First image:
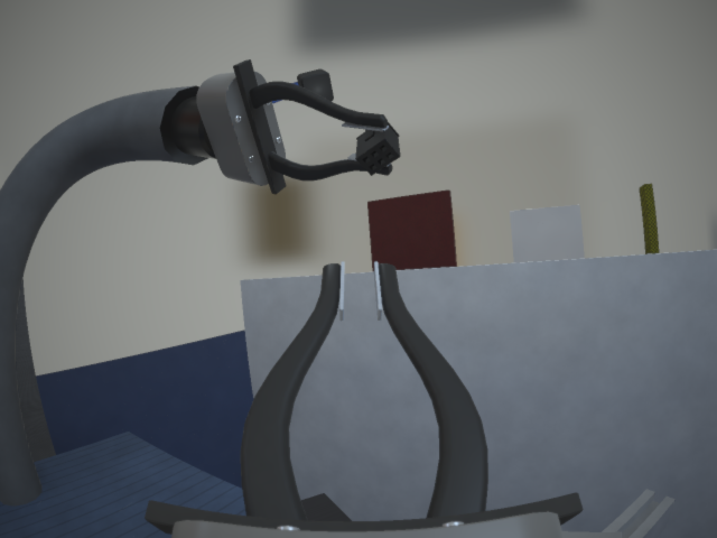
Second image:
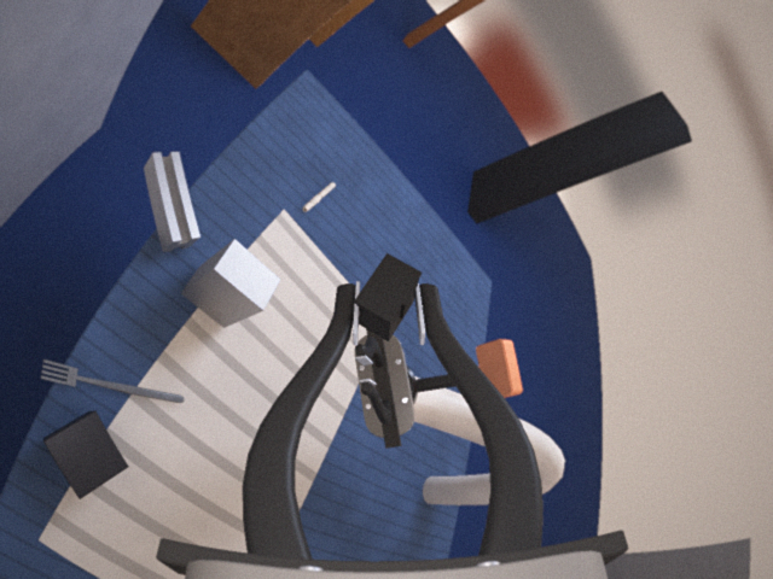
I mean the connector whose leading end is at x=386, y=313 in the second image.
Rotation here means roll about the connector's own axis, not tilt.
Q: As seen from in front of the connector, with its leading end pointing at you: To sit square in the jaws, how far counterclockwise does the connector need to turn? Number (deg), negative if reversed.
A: -32

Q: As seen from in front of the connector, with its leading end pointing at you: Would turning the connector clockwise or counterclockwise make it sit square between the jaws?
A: clockwise

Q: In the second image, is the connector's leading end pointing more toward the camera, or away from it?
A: away
